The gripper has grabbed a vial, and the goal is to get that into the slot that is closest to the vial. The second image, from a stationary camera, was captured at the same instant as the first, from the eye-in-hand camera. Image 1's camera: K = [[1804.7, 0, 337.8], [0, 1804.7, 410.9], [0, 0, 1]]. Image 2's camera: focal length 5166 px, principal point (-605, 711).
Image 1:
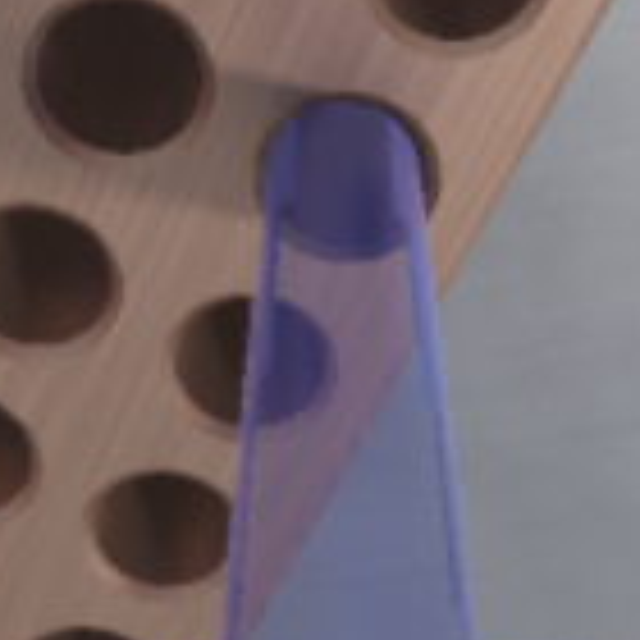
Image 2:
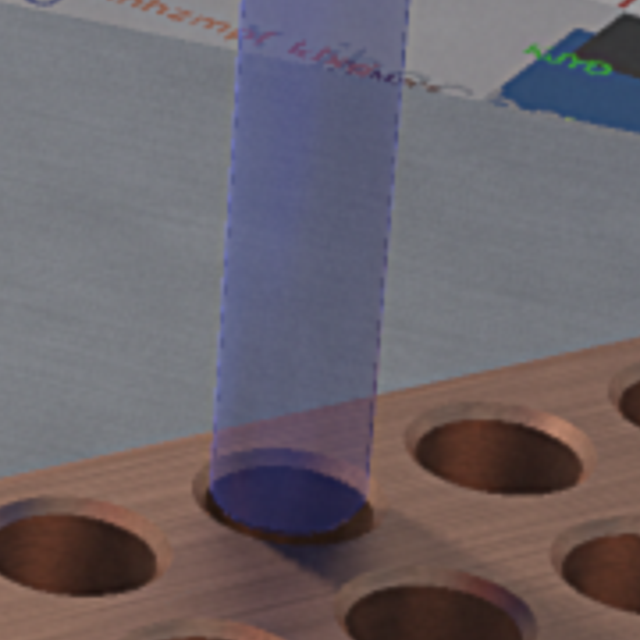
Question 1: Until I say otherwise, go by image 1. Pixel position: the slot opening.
(347, 180)

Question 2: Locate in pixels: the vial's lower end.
(342, 171)

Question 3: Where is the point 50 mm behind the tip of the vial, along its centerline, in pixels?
(345, 405)

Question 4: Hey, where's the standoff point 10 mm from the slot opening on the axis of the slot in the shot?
(347, 226)

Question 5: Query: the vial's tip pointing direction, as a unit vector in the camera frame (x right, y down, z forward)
[0.00, -0.45, 0.89]

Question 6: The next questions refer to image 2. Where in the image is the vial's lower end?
(287, 495)

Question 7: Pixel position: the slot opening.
(290, 496)

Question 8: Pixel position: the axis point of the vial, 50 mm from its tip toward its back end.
(323, 26)

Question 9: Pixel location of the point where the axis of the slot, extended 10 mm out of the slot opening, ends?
(302, 403)

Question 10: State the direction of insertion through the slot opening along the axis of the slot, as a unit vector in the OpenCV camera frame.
[-0.02, 0.84, 0.54]

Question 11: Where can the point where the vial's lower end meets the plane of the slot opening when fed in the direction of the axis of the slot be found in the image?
(286, 502)

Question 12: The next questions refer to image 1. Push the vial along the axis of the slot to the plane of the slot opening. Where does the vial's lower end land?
(342, 167)

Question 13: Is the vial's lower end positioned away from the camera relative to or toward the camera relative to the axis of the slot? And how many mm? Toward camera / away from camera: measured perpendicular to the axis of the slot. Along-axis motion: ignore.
toward, 1.3 mm

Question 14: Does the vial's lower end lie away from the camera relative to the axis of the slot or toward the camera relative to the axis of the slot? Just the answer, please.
toward

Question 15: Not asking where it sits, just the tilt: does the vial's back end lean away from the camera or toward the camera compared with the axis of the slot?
toward

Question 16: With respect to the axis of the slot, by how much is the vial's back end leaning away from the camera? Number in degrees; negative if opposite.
-6

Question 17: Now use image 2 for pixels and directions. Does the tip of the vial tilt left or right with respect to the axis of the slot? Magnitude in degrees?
right, 3°

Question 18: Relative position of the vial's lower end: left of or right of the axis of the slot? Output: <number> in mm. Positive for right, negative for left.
-0.2
